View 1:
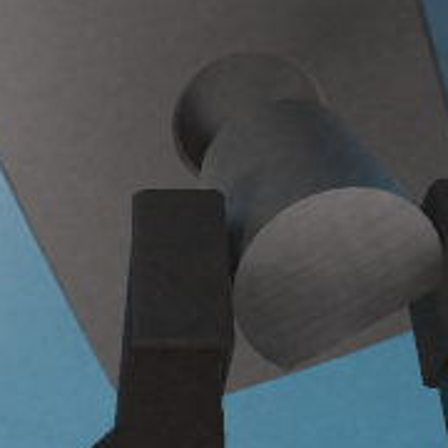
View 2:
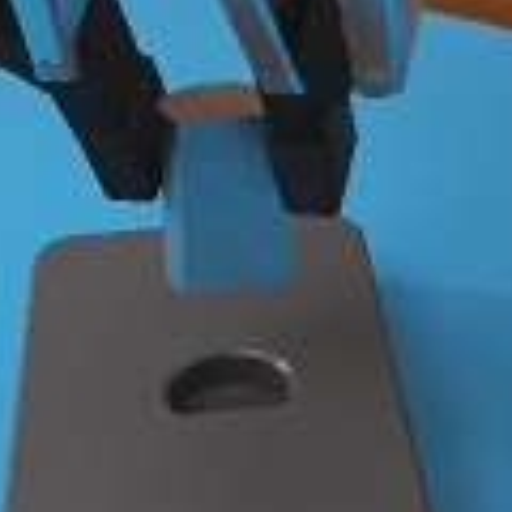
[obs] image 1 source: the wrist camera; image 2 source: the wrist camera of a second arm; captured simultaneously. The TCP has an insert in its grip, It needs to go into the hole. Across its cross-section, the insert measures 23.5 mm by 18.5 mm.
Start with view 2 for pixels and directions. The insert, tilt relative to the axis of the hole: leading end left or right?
Left

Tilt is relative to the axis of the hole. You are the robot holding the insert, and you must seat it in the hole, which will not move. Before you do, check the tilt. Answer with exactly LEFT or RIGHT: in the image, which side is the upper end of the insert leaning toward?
RIGHT

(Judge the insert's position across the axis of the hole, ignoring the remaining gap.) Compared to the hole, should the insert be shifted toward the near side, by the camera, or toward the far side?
Toward the near side, 2.4 mm.

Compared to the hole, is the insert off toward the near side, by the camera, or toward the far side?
Toward the far side, 2.4 mm.

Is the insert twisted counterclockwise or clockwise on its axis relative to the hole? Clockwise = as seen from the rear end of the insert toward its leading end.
Counterclockwise

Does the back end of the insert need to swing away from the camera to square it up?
No

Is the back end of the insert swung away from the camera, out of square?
Yes
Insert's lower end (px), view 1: (283, 177)
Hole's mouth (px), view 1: (251, 125)
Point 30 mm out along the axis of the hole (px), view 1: (279, 216)
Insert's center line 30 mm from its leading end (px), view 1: (336, 277)
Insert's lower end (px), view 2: (229, 271)
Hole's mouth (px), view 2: (229, 386)
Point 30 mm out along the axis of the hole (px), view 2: (215, 253)
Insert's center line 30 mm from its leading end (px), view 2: (225, 115)
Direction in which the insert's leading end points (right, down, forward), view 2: [0.00, 0.83, 0.55]
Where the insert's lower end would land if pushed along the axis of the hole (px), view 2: (239, 378)
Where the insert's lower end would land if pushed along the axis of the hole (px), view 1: (259, 108)

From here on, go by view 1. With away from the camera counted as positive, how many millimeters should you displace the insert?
2.5 mm

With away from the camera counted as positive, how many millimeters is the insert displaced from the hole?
-2.5 mm
